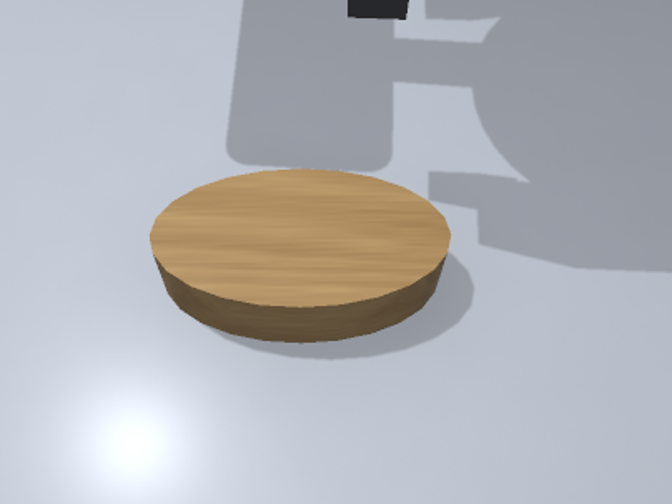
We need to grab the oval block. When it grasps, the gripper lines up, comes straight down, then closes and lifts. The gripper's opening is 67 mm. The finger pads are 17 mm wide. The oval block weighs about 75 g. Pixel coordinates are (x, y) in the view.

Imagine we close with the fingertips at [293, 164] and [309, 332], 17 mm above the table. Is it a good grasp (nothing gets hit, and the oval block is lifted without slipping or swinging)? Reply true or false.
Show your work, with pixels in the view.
Way in: clear.
The fingers overlap it by 13 mm from their tips.
Width at the pads: 52 mm
Once gripped, the pads press on it head-on.
Weight: about 75 g
Center of mass: [300, 256], 0 mm horizontally from the middle of where it's gripped
The pads can hold that.
Answer: true
